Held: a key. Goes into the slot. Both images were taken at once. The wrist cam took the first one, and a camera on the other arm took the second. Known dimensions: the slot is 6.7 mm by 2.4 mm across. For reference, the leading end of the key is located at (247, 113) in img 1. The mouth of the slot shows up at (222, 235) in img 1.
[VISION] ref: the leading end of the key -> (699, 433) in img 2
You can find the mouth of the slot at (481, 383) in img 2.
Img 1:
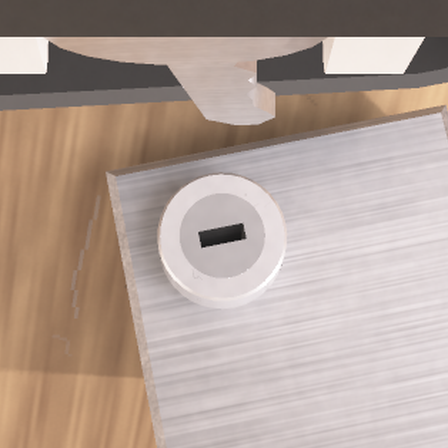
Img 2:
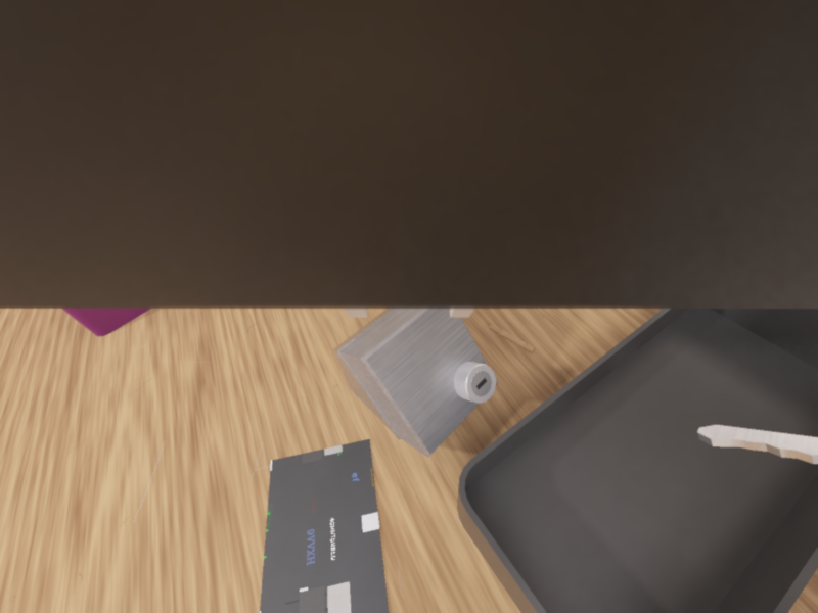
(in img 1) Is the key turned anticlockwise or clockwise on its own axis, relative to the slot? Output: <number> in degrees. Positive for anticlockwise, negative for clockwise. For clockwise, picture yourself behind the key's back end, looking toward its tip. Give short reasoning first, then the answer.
Across its tip, its midline runs from (236, 113) to (257, 112)
Matched to the slot, that would run from (236, 115) to (257, 110)
So it's rolled about 11° clockwise
So: -11
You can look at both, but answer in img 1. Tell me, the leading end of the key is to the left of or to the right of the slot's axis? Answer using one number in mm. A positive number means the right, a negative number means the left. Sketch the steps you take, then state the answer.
Tip at (247, 113), slot at (222, 235)
Gap along the axis ≈ 87.4 mm
Pushed straight in, it lands at (230, 261)
Its miss has a component of 7.7 px to the right
Scale that way ≈ 6.94 px/mm
Offset = 7.7 / 6.94 = 1.1 mm
So: +1.1
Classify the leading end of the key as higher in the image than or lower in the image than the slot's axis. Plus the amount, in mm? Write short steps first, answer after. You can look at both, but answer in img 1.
Tip at (247, 113), slot at (222, 235)
Gap along the axis ≈ 87.4 mm
Pushed straight in, it lands at (230, 261)
Its miss has a component of 25.8 px toward the bottom of the picture
Scale that way ≈ 6.91 px/mm
Offset = 25.8 / 6.91 = 3.7 mm
So: 3.7 mm lower
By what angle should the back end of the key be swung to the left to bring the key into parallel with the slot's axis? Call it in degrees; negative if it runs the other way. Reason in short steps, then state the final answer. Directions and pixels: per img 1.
Tip at (247, 113)
20 mm back along its center line: (215, 59)
If it were straight, that would be at (254, 48)
The difference has a component of 38.6 px to the left
At about 13.26 px/mm, that's 38.6 / 13.26 = 2.9 mm
Its back end leans asin(2.9 / 20) = 8° that way, so its tip points to the right
So: -8
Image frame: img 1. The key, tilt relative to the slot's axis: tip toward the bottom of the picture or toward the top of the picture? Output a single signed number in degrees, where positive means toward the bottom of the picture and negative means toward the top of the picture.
-2
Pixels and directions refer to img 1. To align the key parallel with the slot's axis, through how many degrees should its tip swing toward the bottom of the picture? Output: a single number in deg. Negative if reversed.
+2
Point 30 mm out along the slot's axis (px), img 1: (225, 195)
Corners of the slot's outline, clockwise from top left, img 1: (198, 231), (243, 222), (246, 239), (201, 248)
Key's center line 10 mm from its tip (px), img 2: (752, 441)
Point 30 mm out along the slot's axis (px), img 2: (531, 397)
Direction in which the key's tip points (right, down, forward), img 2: [-0.58, 0.11, 0.81]
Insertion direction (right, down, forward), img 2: [-0.48, 0.01, 0.87]
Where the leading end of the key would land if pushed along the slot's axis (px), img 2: (477, 377)
